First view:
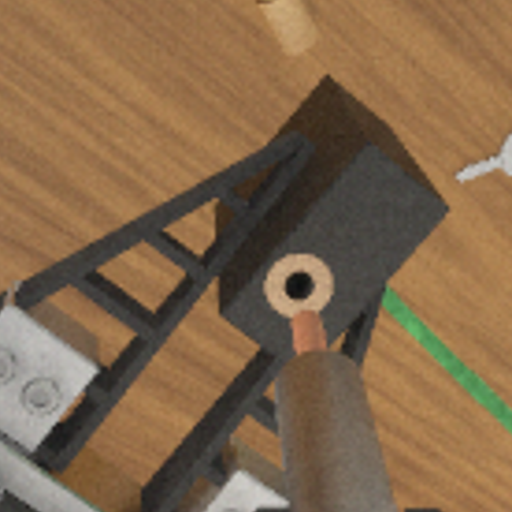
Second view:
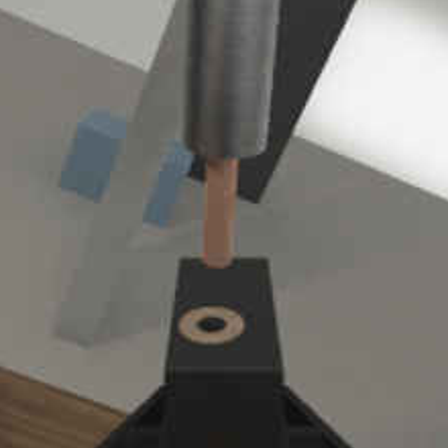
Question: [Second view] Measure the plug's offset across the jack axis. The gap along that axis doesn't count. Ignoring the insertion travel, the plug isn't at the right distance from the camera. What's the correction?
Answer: Move it farther from the camera.
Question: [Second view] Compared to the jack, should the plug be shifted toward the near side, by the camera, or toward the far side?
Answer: Toward the far side, 0.8 mm.
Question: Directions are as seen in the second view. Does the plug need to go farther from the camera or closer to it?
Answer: Farther from the camera, by 0.8 mm.
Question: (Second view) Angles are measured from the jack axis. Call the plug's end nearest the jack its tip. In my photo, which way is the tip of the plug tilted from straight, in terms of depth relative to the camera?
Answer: Away from the camera
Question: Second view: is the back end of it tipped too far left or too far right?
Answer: right
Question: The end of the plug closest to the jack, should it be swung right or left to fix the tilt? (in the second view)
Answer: It should be swung right.
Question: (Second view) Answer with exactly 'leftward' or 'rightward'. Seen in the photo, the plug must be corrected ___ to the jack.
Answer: leftward
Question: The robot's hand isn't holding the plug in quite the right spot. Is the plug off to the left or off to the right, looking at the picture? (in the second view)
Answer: It's off to the right.
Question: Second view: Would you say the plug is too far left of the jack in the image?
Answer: No
